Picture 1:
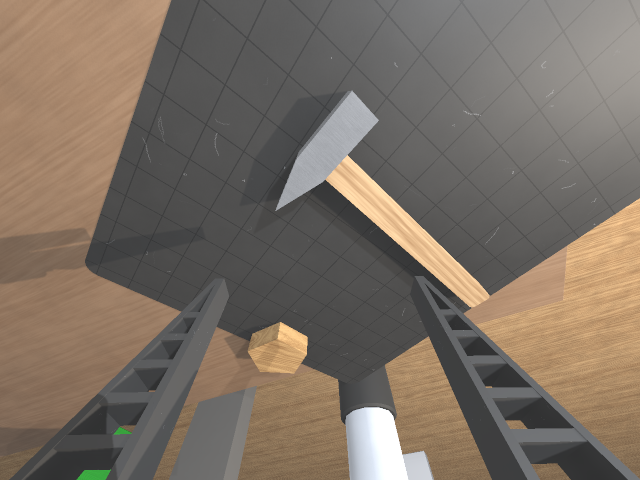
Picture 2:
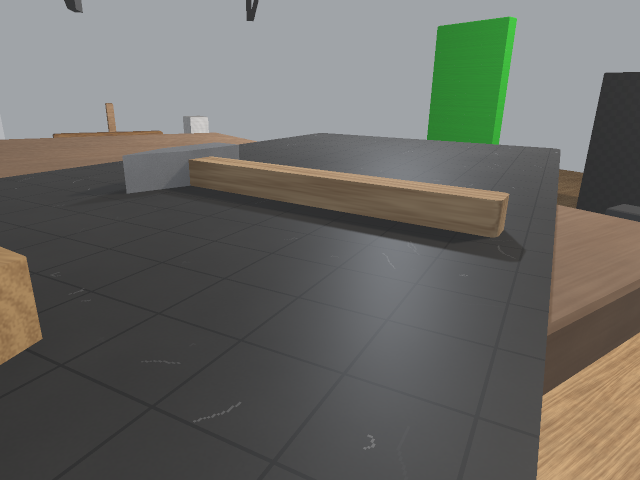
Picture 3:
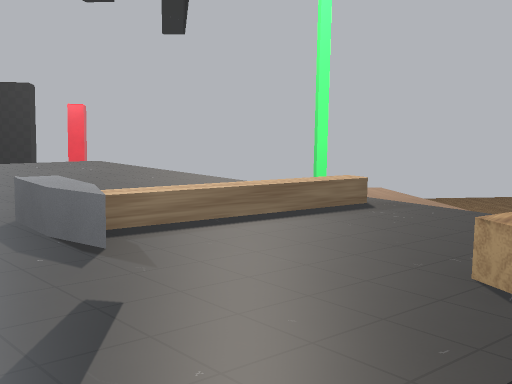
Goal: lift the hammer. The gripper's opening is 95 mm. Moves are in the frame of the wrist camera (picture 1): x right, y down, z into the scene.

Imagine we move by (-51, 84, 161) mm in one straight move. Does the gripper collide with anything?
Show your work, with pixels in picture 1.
Path of the gripper's tip: (319, 286) to (276, 331)
Height above the table: 108 mm to 14 mm
Nothing is in the way.
Answer: No

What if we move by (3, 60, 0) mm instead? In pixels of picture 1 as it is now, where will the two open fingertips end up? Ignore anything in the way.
(233, 404) and (419, 402)

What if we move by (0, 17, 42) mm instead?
(250, 300) and (388, 298)

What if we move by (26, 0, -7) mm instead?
(274, 290) and (471, 288)

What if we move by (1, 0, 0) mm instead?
(228, 287) and (413, 285)

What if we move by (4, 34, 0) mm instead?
(233, 353) and (419, 351)

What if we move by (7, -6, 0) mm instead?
(241, 276) and (426, 274)

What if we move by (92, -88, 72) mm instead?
(374, 161) and (491, 160)

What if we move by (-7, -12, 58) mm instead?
(246, 256) and (373, 254)
